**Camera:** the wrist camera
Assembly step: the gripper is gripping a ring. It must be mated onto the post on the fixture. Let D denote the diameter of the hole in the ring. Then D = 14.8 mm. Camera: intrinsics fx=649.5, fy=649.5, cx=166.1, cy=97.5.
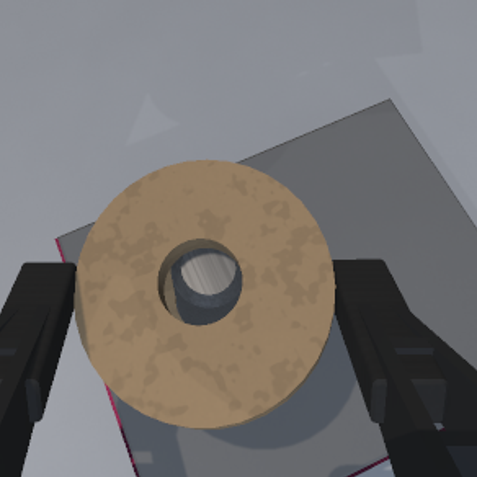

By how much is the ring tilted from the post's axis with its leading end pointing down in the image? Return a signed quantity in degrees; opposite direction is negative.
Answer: +2

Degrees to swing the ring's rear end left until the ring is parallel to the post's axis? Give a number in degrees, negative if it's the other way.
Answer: -9

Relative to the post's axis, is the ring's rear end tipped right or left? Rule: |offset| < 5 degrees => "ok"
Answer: Left

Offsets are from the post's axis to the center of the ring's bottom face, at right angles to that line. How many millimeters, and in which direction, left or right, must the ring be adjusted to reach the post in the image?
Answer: 0.8 mm, right

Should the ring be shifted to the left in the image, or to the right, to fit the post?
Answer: It should be shifted to the right.

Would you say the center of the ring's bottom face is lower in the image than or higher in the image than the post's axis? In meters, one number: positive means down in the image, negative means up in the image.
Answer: +0.0047

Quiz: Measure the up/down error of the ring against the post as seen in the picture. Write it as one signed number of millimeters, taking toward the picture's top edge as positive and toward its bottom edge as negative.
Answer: -4.7 mm
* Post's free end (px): (208, 266)
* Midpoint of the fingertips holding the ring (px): (201, 277)
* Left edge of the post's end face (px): (180, 267)
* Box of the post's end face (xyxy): [180, 239, 235, 294]
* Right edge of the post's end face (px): (235, 266)
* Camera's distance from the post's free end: 12.6 cm
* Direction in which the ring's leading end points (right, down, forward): [0.20, 0.48, 0.85]

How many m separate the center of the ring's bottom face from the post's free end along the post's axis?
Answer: Can't tell exactly from nearly end-on: probably 0.0000 to 0.0110 m. A look from the side would help.
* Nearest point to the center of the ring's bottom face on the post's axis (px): (208, 262)
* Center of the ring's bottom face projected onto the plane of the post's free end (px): (204, 292)
